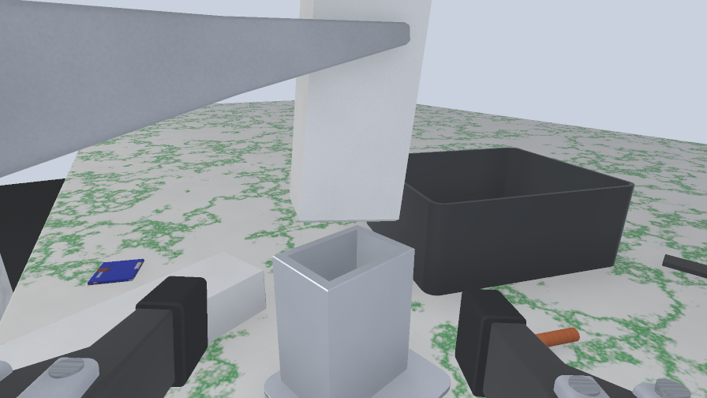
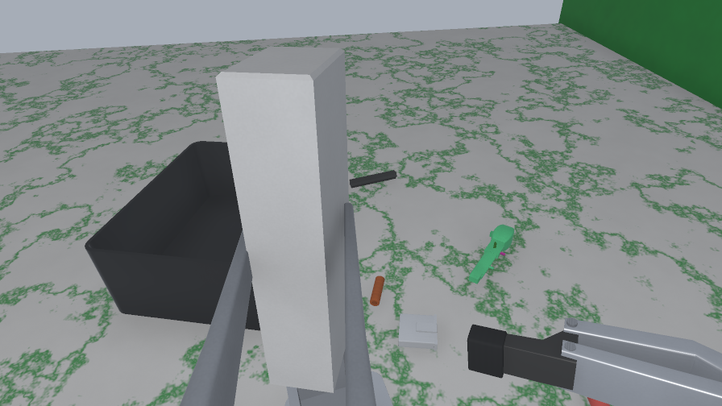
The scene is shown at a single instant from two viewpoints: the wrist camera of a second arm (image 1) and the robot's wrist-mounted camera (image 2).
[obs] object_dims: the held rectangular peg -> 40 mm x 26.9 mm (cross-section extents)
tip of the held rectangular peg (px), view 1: (341, 210)
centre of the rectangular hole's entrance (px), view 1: (345, 251)
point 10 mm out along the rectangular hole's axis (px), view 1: (345, 230)
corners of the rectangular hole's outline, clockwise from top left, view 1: (287, 255), (357, 229), (400, 248), (329, 281)
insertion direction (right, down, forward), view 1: [-0.01, 0.94, 0.33]
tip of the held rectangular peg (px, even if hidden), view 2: (314, 352)
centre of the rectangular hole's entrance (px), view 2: (324, 374)
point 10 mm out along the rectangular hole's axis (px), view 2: (322, 362)
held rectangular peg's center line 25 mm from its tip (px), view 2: (310, 310)
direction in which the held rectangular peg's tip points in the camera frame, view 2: [0.01, 0.86, 0.50]
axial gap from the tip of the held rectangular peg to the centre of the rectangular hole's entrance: 18 mm
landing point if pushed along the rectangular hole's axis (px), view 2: (318, 375)
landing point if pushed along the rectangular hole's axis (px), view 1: (342, 249)
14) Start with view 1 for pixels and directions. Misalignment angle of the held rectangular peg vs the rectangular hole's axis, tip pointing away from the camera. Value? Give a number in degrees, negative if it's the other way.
-1
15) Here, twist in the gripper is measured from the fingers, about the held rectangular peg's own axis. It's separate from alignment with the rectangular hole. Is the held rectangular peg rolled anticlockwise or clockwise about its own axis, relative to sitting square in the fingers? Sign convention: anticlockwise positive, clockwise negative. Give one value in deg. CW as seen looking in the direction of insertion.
-12
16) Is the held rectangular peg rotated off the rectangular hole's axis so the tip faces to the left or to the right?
left
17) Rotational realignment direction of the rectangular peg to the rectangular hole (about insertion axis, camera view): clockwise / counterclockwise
counterclockwise
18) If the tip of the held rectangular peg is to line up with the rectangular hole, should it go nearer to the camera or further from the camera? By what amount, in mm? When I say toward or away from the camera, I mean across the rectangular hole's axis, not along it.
2 mm nearer
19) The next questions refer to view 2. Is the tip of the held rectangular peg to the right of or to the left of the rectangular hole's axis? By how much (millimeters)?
3 mm left
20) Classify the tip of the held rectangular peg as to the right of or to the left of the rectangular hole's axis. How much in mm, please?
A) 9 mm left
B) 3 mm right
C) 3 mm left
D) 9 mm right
C
